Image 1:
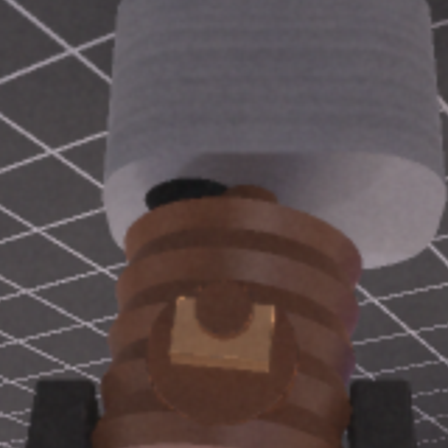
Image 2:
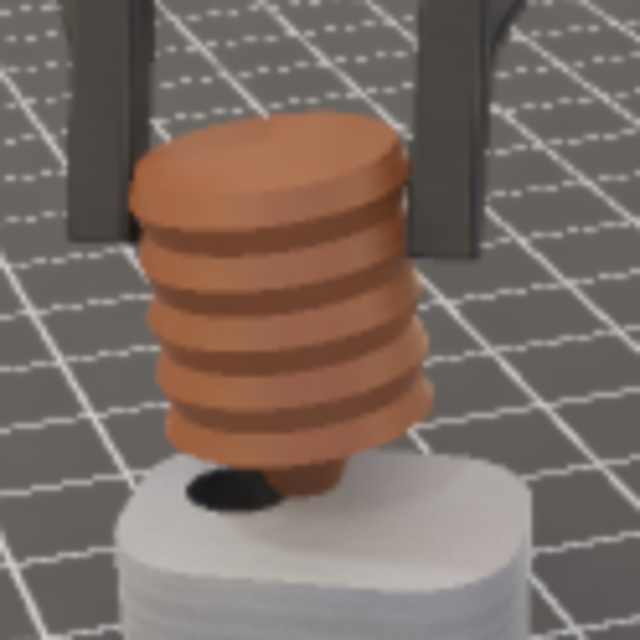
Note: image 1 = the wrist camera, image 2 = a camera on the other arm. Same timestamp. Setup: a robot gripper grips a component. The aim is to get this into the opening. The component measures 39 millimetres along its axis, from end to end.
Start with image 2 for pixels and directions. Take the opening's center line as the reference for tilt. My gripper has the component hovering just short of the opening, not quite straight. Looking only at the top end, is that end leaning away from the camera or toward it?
Away from the camera.
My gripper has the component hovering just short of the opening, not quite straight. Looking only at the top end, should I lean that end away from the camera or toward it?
Toward the camera.
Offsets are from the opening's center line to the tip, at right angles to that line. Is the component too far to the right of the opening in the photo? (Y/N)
Y
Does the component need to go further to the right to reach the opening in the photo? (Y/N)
N
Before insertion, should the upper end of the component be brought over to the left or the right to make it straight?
right
